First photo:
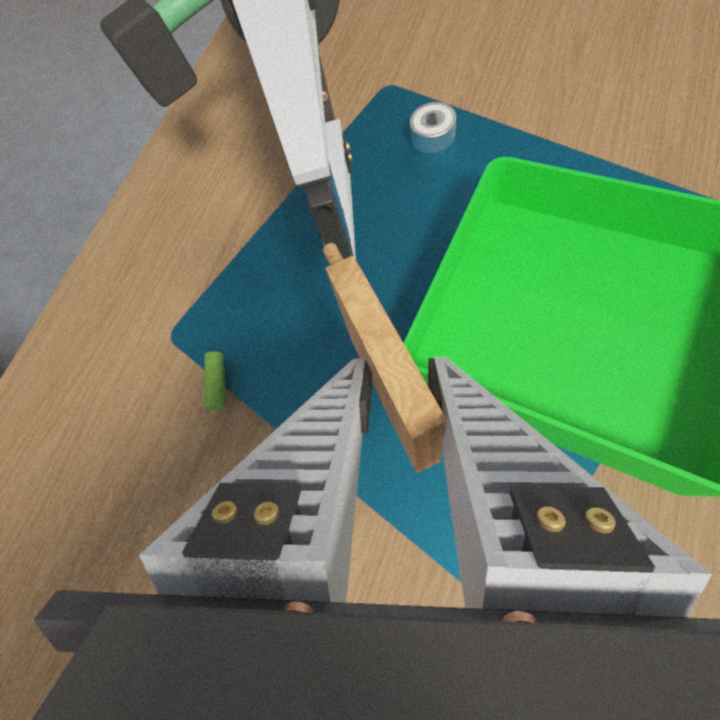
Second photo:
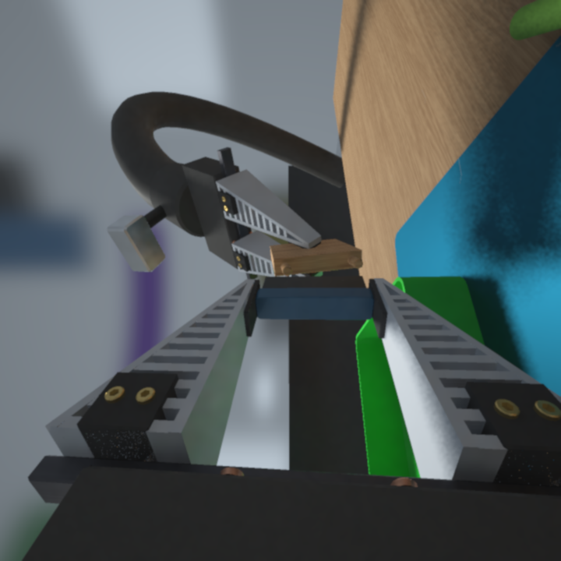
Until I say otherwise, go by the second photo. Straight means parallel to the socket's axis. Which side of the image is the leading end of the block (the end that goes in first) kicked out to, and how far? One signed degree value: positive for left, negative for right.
-10°

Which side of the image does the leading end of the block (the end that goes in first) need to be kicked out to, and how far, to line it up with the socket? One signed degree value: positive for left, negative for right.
10°

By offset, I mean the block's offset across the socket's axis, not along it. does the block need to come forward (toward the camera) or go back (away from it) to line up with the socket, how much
back, 1.7 mm

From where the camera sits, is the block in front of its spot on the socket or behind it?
in front

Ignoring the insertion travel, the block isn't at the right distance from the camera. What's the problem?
It's too close to the camera.

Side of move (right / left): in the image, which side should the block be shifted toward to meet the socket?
Left

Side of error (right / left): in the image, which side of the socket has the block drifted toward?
Right

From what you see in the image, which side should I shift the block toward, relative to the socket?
The left

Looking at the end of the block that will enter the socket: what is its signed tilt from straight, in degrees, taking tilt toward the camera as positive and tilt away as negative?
13°

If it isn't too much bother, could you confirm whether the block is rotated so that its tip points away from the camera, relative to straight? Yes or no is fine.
No
